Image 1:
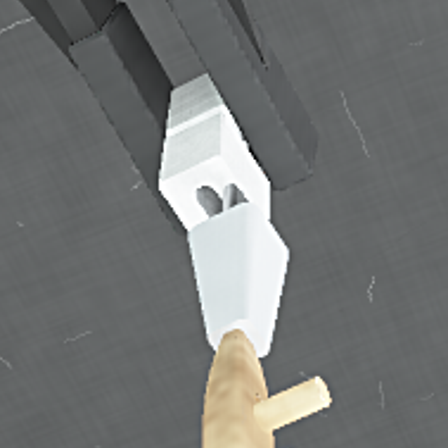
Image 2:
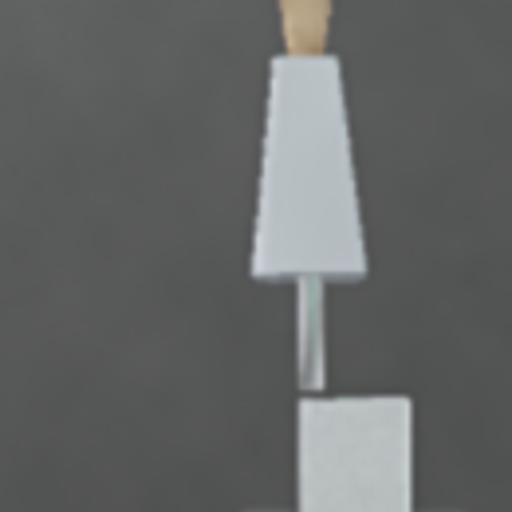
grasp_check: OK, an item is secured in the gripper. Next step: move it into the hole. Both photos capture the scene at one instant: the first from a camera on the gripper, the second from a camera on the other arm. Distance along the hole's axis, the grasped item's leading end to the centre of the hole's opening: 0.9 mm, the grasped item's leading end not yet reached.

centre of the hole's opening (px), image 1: (213, 207)
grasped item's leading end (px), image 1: (238, 200)
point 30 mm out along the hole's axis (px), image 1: (201, 373)
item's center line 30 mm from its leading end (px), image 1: (238, 368)
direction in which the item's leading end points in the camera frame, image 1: [-0.03, -0.51, 0.86]
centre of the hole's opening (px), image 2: (354, 400)
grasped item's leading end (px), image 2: (312, 389)
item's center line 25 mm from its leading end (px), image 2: (306, 78)
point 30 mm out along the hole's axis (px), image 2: (354, 25)
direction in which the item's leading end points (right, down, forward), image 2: [0.02, 1.00, -0.04]
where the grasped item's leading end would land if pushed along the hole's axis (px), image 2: (312, 400)
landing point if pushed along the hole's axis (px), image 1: (238, 196)
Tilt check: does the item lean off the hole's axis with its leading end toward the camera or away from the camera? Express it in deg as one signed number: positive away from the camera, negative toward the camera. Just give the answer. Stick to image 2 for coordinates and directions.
-1
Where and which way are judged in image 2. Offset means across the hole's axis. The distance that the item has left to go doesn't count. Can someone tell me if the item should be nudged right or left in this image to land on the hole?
It should be nudged right.
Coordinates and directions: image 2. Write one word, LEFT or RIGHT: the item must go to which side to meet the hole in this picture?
RIGHT
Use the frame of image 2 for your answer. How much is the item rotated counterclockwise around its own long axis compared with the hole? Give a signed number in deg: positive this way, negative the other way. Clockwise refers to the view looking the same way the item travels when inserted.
0
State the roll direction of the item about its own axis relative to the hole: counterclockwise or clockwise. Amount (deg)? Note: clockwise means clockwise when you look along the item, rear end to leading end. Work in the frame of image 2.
0°
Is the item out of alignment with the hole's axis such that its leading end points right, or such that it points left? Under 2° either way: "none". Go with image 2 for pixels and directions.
none
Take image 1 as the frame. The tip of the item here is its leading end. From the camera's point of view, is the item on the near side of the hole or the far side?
The near side.
